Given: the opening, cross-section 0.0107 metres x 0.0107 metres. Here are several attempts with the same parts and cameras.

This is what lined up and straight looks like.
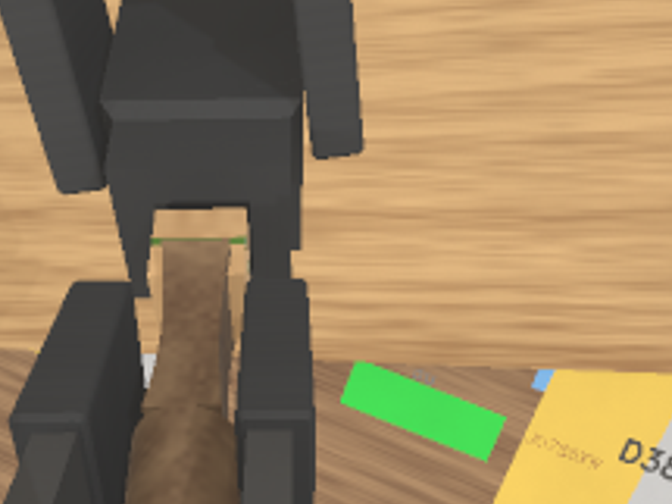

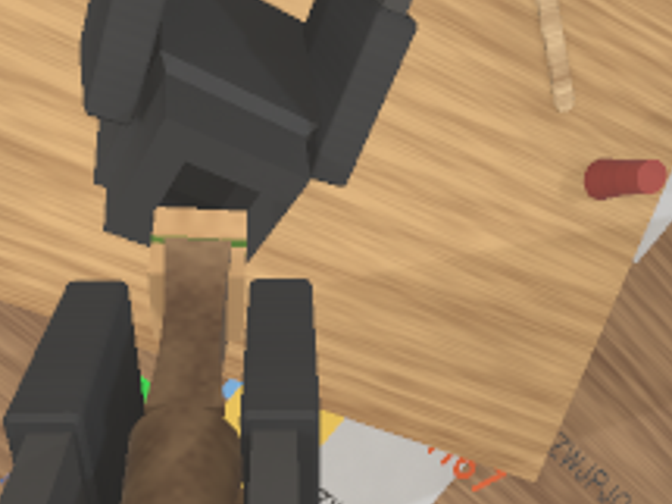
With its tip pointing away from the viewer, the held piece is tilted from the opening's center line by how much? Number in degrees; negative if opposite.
2

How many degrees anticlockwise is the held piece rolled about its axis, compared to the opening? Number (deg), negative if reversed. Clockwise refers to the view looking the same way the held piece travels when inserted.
27

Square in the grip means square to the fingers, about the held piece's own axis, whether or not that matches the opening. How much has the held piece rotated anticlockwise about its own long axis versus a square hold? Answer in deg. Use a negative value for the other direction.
-5

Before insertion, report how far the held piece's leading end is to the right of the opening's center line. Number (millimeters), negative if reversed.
0

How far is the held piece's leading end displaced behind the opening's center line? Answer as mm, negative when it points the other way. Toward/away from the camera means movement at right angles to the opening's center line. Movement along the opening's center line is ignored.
-5

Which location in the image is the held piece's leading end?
(202, 241)
